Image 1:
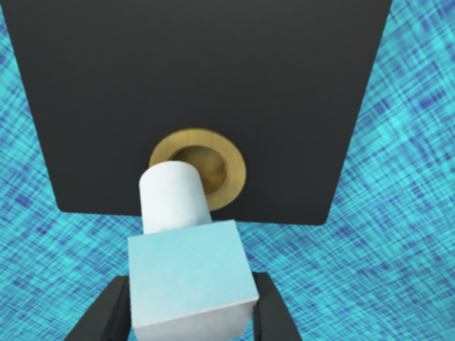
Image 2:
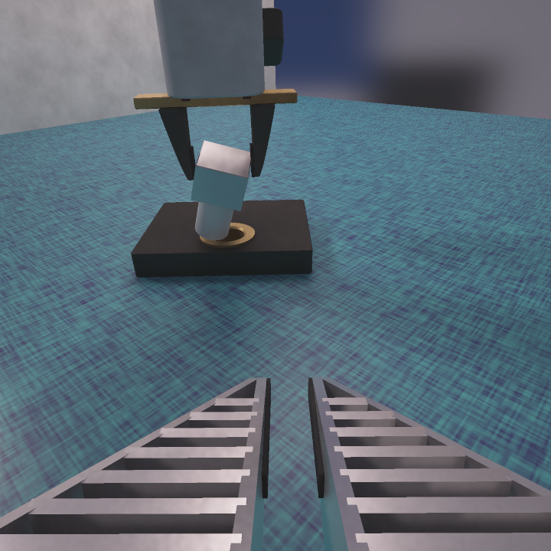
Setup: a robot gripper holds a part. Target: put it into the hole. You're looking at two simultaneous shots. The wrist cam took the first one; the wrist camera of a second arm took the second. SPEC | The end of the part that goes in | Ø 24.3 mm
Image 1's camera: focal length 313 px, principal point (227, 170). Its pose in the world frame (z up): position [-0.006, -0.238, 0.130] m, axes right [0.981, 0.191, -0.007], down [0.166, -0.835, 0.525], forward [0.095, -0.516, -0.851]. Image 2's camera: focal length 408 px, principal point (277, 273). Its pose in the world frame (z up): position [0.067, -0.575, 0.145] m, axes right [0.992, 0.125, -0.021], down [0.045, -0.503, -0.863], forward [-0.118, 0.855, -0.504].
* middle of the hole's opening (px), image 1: (197, 174)
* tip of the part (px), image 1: (170, 182)
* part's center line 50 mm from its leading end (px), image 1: (192, 304)
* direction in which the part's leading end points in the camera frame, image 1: [-0.25, -0.71, 0.65]
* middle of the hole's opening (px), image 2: (227, 233)
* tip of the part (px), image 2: (211, 229)
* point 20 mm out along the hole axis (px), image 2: (225, 207)
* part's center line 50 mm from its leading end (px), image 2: (223, 169)
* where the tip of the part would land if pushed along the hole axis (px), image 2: (212, 234)
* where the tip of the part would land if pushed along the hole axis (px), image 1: (172, 176)

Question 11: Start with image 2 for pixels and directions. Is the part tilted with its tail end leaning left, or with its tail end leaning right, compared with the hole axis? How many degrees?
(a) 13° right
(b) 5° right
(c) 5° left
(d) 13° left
a

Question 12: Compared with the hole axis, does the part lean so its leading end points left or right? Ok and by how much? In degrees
left, 13°

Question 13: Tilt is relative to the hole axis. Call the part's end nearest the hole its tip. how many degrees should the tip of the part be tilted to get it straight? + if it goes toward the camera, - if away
+17°

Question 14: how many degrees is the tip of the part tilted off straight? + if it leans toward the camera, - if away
-17°
